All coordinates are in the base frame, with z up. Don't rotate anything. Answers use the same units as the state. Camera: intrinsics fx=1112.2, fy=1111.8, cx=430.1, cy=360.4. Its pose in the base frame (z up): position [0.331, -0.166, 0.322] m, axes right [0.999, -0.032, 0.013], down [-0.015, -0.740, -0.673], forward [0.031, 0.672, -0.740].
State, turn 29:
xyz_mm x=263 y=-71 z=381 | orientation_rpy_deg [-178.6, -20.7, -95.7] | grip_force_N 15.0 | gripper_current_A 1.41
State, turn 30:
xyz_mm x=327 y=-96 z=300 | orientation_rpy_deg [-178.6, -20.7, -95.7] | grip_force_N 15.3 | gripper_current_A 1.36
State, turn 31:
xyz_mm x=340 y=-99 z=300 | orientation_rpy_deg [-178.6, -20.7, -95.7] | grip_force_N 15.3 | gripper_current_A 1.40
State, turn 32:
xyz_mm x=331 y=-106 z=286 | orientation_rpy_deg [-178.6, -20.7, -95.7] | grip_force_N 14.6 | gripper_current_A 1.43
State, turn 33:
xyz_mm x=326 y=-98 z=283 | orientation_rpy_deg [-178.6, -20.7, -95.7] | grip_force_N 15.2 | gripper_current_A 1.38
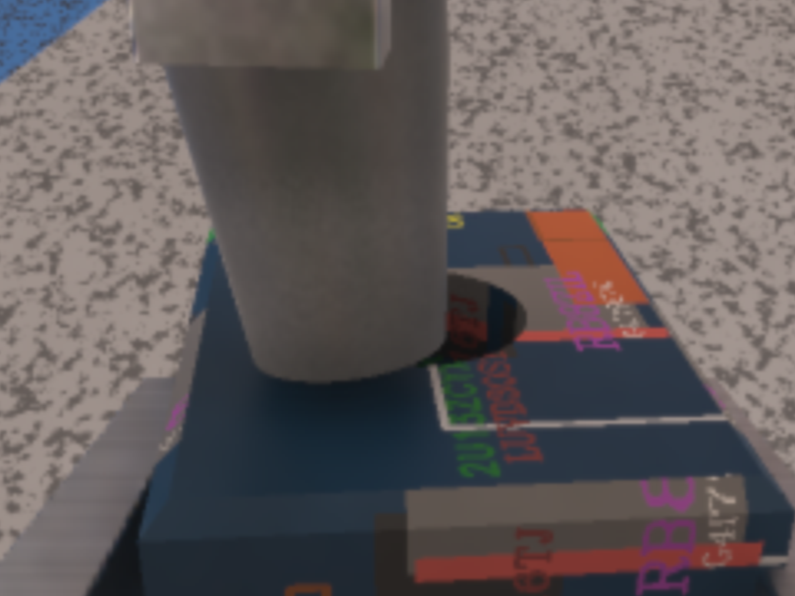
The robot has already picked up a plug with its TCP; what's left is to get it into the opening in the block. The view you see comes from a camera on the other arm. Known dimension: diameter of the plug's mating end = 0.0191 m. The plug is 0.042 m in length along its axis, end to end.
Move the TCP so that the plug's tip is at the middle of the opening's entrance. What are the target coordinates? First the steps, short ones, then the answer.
Now at x=326 y=-98 z=283
Move by x=5 y=9 z=-6
x: 326 + 5 = 331
y: -98 + 9 = -89
z: 283 - 6 = 277
=> x=331 y=-89 z=277
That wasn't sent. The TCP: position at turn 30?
x=327 y=-96 z=300
